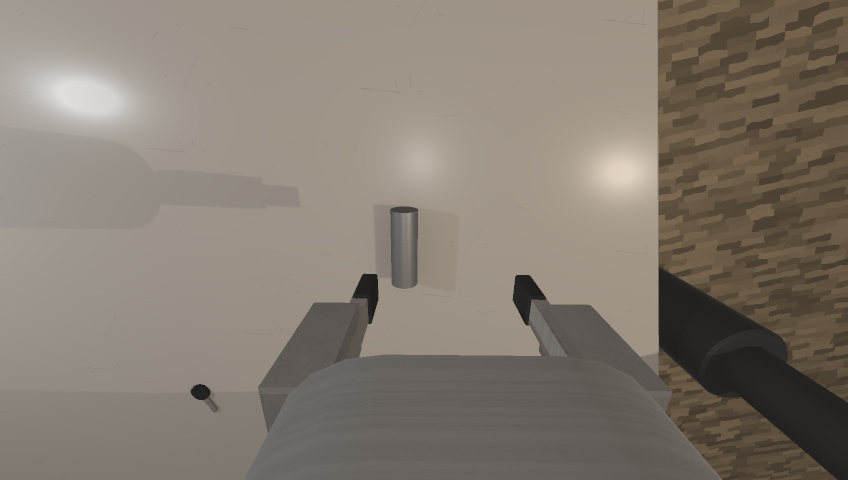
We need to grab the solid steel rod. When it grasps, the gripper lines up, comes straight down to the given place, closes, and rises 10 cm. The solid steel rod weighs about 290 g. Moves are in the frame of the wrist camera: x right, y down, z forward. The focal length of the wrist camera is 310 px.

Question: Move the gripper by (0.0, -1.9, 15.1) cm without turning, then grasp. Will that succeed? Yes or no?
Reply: No

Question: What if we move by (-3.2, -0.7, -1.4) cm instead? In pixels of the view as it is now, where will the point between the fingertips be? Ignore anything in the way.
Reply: (375, 275)

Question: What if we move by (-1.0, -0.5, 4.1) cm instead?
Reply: (425, 269)
